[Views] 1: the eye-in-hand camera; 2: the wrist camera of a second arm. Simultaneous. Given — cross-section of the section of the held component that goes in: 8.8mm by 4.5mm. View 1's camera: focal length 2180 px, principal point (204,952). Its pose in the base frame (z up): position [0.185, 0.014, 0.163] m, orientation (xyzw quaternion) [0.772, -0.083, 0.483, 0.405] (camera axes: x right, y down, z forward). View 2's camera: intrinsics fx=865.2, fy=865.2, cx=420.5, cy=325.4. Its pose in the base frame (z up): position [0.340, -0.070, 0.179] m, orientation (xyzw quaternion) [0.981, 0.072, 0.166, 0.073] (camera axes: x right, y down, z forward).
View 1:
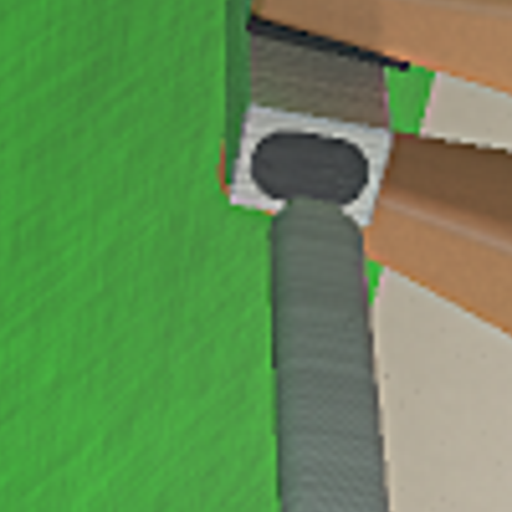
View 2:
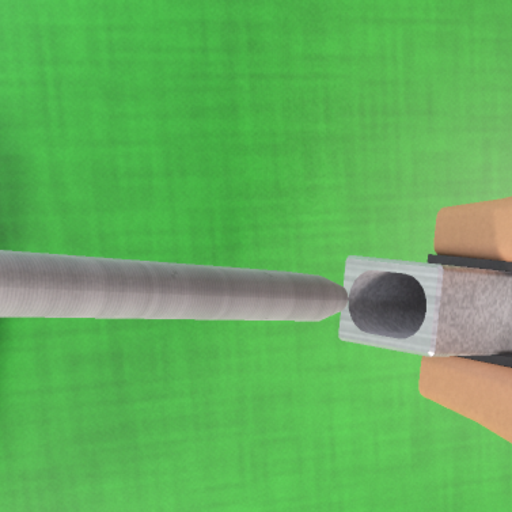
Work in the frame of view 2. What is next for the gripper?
It's lined up and straight, so guide it straight in.
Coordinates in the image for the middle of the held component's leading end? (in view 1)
(313,213)
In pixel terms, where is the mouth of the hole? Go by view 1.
(309,169)
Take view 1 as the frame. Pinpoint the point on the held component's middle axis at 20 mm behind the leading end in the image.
(321,331)
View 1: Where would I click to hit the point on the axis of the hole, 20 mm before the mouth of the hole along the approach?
(316,279)
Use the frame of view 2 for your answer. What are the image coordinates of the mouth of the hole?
(386,303)
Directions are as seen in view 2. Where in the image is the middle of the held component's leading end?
(329,297)
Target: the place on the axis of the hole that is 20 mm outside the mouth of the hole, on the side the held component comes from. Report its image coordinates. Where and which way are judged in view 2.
(246,297)
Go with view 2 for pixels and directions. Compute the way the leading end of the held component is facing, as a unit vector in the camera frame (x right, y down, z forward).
[0.62, 0.01, 0.79]
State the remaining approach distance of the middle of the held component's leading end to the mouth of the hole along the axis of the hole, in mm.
9.1 mm
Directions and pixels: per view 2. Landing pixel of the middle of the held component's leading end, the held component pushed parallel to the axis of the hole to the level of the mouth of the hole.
(386,300)
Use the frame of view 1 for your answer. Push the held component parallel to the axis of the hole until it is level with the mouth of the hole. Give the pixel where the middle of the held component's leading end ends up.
(310,165)
